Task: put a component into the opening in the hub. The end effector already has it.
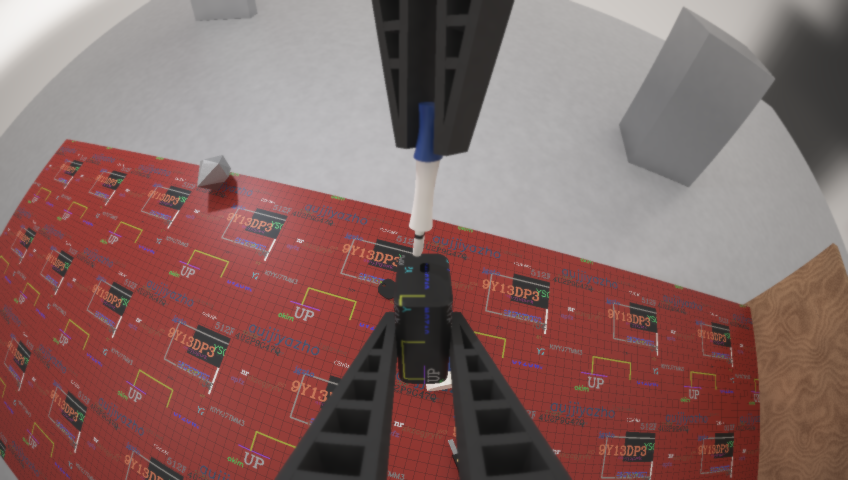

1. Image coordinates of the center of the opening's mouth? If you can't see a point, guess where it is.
(424, 267)
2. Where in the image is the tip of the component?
(417, 252)
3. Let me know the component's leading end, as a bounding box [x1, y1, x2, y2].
[412, 248, 422, 256]
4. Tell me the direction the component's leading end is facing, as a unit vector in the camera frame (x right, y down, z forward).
[-0.10, 0.88, 0.47]
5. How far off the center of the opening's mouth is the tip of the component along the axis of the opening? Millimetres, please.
5 mm
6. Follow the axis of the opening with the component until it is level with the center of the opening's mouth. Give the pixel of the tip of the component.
(417, 263)
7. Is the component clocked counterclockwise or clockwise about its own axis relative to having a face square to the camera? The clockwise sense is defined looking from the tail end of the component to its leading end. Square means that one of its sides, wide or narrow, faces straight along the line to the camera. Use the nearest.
clockwise
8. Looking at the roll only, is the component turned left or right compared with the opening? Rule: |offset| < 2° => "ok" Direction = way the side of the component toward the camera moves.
left
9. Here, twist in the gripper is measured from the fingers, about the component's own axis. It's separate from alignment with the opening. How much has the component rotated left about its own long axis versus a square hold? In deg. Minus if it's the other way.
-24
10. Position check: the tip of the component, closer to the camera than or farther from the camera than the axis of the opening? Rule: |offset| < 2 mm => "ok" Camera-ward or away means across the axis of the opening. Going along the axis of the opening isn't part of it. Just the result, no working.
farther
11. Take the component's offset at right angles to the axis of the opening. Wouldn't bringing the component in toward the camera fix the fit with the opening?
Yes
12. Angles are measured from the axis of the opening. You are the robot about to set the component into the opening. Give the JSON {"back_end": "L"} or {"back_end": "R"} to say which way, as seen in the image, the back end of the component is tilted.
{"back_end": "R"}
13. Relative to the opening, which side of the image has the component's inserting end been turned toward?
Left
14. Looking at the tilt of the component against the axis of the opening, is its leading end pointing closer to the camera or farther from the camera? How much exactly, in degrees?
closer, 1°
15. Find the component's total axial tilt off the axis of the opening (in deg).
6°
